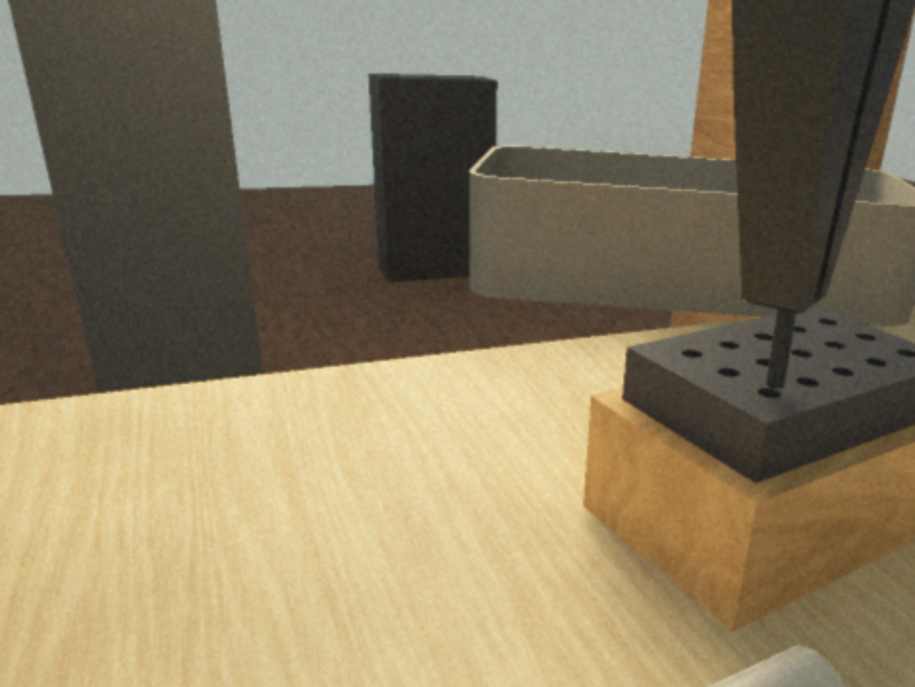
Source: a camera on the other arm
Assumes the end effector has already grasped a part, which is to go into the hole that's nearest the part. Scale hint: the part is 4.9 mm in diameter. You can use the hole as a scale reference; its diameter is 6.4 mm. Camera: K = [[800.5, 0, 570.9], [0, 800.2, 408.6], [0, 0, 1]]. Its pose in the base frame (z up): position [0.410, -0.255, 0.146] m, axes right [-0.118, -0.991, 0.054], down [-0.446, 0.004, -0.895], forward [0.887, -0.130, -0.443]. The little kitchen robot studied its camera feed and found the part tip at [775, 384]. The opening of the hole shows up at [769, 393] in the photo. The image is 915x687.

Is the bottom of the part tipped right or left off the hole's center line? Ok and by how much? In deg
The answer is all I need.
1° right
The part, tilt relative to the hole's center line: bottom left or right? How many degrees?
1° right
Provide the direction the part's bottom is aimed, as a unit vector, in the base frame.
[0.07, -0.06, -1.00]
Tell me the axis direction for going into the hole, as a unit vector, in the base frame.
[0.00, 0.00, -1.00]
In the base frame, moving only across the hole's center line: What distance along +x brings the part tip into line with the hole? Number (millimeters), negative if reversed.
0.6
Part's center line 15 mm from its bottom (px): [783, 333]
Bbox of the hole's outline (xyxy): [757, 388, 781, 398]
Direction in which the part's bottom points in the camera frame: [-0.01, 0.86, 0.51]
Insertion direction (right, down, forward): [-0.05, 0.90, 0.44]
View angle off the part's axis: 62°
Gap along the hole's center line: 2.7 mm
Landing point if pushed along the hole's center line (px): [773, 393]
